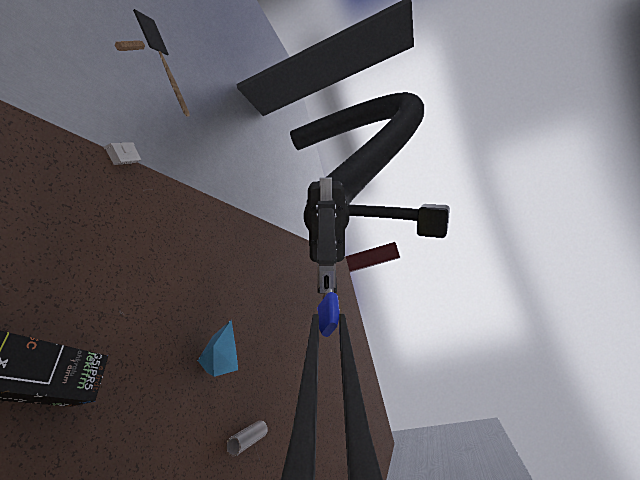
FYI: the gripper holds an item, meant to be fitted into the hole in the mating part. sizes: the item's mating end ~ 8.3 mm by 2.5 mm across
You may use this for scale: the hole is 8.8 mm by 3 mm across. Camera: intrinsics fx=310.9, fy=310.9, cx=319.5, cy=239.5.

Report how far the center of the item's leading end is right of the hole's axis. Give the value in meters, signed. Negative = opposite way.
0.0002

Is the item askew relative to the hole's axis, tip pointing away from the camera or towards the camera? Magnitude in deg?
towards, 13°

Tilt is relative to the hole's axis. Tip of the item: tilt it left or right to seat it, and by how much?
Right by 2°

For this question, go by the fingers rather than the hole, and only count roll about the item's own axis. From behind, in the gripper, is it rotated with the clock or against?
with

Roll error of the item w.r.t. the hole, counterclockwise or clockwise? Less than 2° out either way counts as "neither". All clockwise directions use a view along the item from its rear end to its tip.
clockwise

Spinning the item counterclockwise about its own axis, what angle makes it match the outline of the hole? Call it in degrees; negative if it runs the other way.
32

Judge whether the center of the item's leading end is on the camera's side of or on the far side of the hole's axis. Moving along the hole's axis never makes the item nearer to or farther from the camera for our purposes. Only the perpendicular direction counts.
far side

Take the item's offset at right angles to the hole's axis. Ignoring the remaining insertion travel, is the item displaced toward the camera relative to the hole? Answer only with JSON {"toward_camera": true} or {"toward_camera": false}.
{"toward_camera": false}
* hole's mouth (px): (326, 282)
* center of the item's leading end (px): (327, 293)
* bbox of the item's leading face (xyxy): [322, 288, 331, 298]
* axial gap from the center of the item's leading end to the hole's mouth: 0.0029 m
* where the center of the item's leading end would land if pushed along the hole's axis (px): (327, 291)
